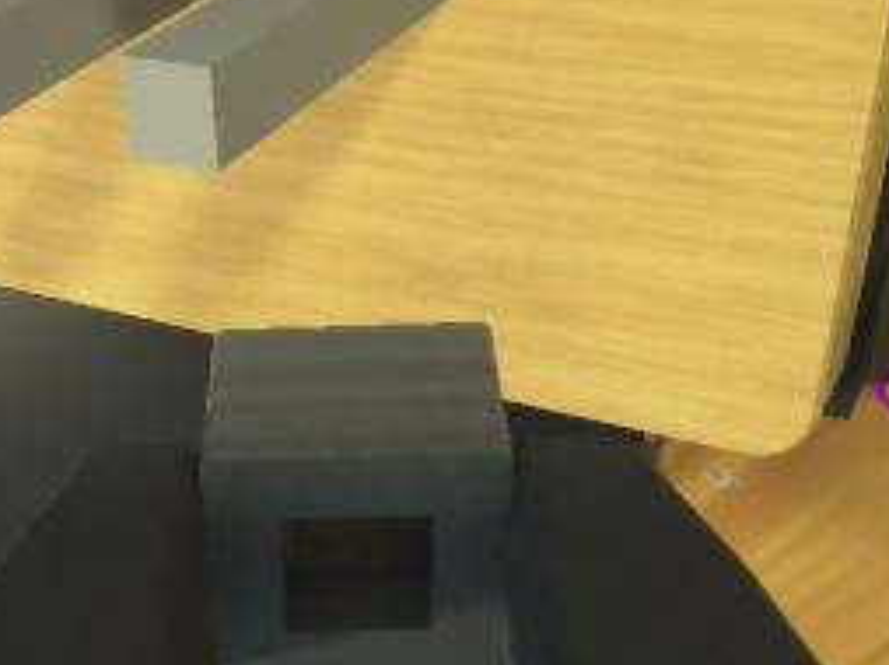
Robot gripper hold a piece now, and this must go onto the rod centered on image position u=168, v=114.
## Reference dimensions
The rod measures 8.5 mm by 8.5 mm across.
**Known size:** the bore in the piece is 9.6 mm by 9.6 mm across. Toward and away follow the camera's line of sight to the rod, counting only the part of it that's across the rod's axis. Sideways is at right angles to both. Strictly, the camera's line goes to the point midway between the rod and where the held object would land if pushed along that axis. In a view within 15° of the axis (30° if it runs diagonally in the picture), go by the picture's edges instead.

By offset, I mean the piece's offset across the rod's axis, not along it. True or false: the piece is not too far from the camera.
True

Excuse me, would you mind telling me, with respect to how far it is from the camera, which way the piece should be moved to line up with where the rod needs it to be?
Farther from the camera

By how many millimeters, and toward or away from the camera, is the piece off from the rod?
7.1 mm toward the camera.

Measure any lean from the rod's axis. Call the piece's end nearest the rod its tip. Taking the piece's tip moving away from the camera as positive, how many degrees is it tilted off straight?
18°

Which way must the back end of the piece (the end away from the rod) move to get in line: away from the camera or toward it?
Away from the camera

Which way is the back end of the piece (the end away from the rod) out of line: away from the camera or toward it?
Toward it

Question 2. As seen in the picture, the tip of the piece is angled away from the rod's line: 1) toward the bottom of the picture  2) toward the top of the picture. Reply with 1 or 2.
2

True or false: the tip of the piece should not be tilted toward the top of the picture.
True

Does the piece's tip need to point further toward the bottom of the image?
Yes

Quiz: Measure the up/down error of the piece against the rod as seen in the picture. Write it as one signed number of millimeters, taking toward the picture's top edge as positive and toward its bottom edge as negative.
-27.2 mm
